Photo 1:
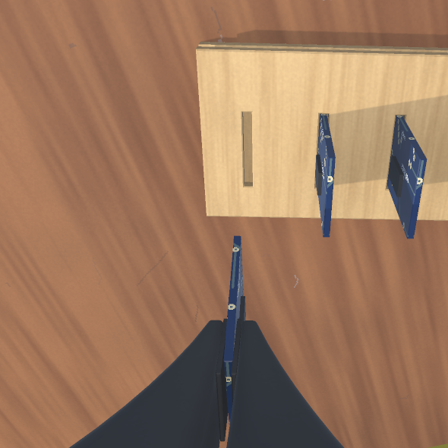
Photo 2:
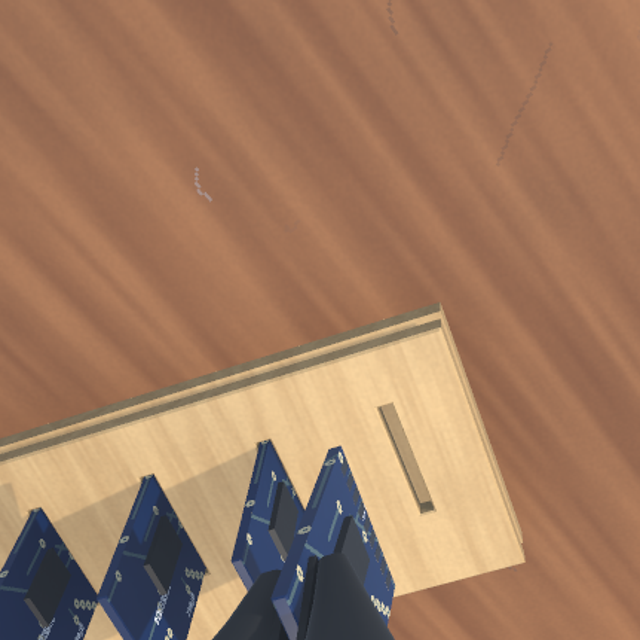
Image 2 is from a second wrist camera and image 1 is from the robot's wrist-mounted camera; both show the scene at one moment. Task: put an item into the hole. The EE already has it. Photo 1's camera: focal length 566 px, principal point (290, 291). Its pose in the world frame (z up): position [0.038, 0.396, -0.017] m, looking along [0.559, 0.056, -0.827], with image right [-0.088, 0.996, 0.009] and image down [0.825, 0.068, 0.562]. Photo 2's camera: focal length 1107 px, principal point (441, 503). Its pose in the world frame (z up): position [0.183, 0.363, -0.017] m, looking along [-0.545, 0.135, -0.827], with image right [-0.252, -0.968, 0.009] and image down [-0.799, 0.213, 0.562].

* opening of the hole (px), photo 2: (406, 461)
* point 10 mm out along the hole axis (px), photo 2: (405, 496)
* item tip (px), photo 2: (363, 518)
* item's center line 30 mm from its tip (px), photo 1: (232, 370)

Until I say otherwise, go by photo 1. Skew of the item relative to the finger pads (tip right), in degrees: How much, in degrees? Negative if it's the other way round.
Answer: -1

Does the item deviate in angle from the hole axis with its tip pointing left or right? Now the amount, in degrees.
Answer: left, 2 degrees

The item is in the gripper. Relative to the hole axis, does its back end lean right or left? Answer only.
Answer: right
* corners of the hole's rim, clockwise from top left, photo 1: (242, 112), (251, 112), (252, 186), (243, 186)
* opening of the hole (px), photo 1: (247, 151)

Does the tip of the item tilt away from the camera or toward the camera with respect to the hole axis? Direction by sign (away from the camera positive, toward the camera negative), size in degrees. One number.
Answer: -9

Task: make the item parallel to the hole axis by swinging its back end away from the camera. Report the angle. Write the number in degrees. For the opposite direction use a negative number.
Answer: -9
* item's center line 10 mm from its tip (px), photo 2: (352, 556)
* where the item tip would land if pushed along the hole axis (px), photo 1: (247, 202)
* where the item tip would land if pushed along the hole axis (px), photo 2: (375, 379)

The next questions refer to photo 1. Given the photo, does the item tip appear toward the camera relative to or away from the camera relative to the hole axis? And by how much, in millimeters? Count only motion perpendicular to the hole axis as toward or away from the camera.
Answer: away, 15 mm
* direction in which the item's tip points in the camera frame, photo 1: [-0.02, -0.69, 0.72]
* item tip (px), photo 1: (239, 269)
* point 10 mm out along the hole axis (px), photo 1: (245, 164)
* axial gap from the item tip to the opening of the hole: 37 mm

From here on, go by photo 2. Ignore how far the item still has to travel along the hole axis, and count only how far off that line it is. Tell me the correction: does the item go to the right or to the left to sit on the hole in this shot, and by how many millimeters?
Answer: To the right, 6 millimeters
